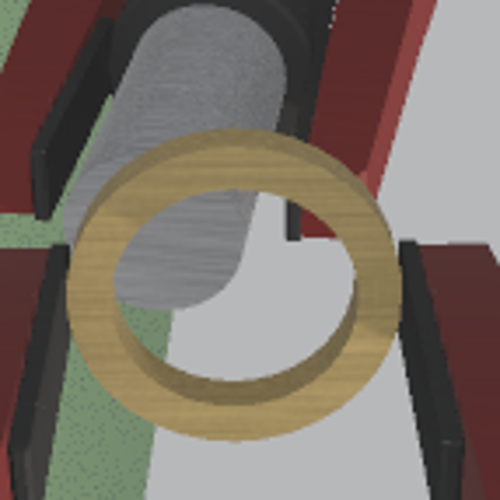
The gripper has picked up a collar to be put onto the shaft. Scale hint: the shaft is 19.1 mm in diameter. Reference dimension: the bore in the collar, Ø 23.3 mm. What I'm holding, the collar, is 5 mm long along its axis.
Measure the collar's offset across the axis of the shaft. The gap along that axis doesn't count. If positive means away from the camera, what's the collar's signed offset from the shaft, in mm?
-4.4 mm
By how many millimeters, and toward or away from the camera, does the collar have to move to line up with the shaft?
4.4 mm away from the camera.
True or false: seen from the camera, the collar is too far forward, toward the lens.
True
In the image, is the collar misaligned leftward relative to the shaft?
No
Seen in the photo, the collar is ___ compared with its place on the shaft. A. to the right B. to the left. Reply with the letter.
A
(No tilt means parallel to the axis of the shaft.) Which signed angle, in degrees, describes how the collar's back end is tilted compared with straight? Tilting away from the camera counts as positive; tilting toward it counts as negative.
-9°
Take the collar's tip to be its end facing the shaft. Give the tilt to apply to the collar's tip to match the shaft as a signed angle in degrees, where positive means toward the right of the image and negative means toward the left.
+7°
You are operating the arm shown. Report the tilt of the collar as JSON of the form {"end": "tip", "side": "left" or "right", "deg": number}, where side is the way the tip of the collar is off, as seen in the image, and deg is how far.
{"end": "tip", "side": "left", "deg": 7}
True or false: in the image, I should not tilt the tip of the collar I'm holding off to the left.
True
